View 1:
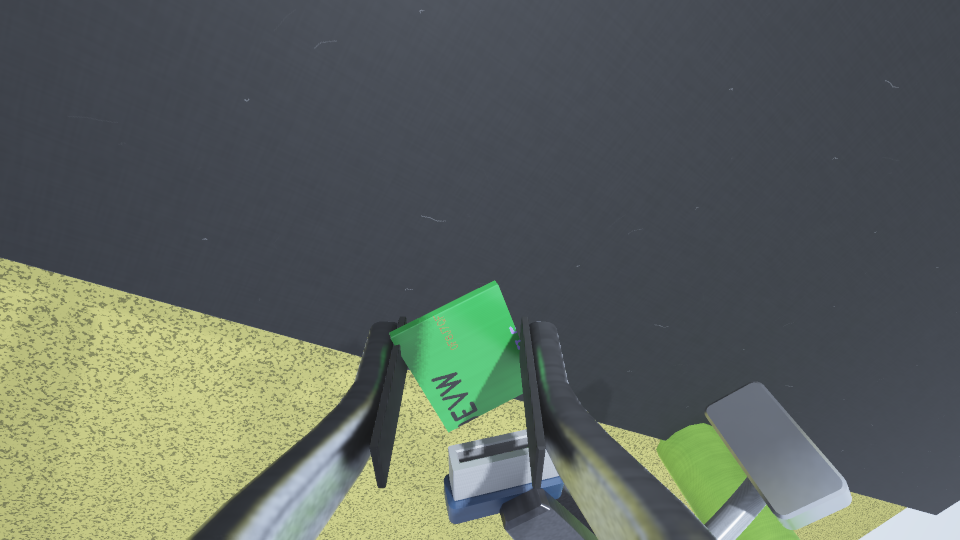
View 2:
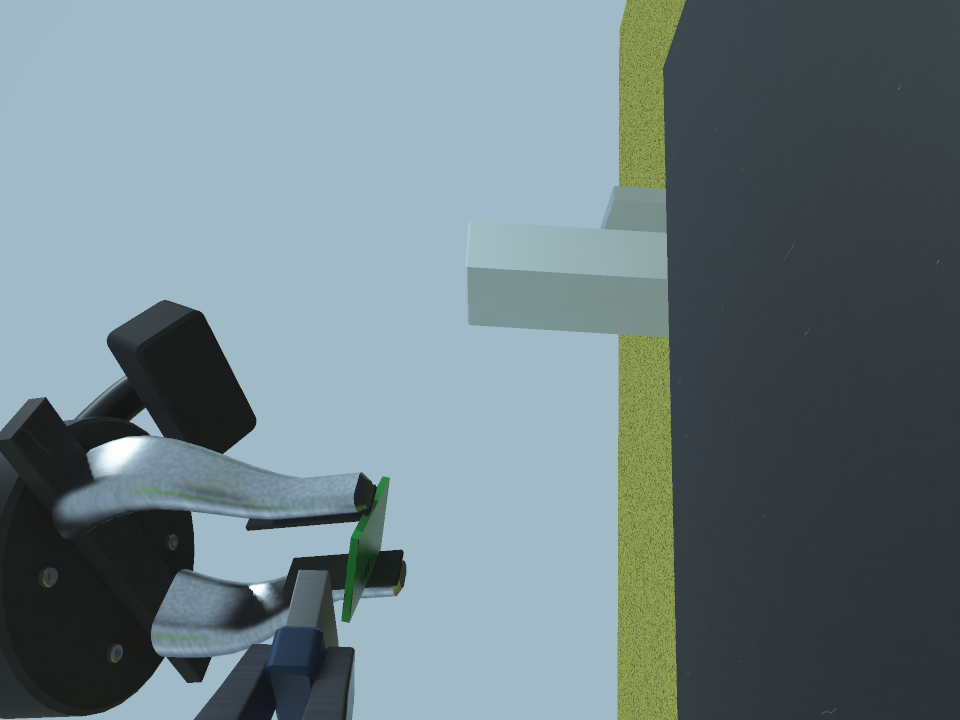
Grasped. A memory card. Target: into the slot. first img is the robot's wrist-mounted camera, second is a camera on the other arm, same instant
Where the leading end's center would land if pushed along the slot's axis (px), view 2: (343, 617)
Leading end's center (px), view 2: (349, 581)
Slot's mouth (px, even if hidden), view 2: (319, 609)
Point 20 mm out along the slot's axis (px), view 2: (334, 538)
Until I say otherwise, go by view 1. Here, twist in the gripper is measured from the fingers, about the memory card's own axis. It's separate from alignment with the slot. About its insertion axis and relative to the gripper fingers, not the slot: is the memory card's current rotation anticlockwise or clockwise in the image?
anticlockwise
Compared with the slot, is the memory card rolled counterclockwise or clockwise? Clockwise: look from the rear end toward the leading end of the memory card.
Counterclockwise
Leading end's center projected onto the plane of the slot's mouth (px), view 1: (491, 430)
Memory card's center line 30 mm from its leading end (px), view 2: (380, 517)
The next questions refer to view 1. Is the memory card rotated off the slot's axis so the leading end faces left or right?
Right
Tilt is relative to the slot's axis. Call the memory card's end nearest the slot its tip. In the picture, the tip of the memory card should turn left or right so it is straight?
left
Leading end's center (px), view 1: (492, 406)
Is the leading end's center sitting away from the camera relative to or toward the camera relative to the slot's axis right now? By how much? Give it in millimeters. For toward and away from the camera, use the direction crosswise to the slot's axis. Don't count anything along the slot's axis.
Away, 4 mm
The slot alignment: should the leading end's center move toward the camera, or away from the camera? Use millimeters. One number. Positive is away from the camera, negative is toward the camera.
-4
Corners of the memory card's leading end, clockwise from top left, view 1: (446, 426), (535, 380), (538, 385), (448, 433)
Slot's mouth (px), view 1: (507, 445)
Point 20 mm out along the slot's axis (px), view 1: (512, 393)
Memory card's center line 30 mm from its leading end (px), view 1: (447, 315)
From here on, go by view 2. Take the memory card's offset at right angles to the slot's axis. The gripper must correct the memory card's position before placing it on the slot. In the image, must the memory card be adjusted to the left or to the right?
To the left
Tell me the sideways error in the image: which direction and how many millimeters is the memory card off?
Right, 6 mm
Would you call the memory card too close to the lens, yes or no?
No
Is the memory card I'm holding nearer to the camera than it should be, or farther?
It's farther than it should be.
